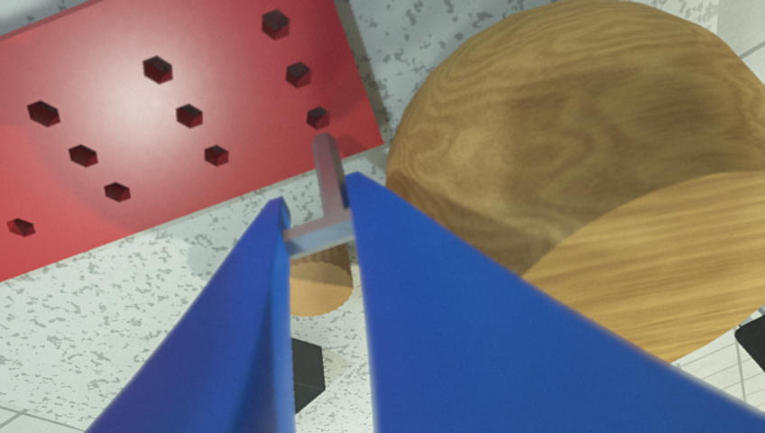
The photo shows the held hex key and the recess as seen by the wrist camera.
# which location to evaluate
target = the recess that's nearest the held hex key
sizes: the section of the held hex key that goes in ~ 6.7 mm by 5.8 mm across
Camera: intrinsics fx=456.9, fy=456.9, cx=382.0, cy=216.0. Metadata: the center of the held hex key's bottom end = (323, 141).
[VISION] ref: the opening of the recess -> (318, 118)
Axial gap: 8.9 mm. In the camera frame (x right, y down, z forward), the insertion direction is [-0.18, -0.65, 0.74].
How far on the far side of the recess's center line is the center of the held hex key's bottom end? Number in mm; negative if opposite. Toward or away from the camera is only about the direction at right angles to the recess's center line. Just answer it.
2

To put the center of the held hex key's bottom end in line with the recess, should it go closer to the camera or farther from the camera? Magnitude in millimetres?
2 mm closer
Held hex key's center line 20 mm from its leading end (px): (333, 187)
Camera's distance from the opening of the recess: 12.9 cm
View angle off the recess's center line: 29 degrees
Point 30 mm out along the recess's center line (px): (328, 184)
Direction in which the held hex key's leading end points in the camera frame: [-0.21, -0.65, 0.73]
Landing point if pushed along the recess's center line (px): (320, 124)
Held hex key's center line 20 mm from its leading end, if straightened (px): (331, 188)
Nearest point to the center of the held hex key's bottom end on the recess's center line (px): (321, 135)
